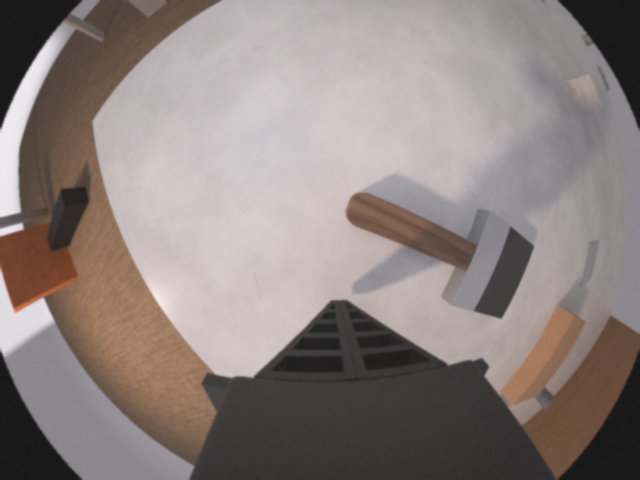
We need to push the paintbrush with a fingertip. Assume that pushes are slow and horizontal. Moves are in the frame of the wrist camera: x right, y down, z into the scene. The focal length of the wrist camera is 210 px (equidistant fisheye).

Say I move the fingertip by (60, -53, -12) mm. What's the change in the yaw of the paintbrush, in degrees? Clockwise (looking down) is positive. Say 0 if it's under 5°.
22

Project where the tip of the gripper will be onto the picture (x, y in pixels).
(442, 215)

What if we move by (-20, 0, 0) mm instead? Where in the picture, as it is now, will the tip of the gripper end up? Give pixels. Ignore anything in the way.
(304, 305)

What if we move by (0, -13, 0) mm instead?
(339, 283)

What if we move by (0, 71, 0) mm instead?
(335, 396)

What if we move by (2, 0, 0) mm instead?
(341, 305)
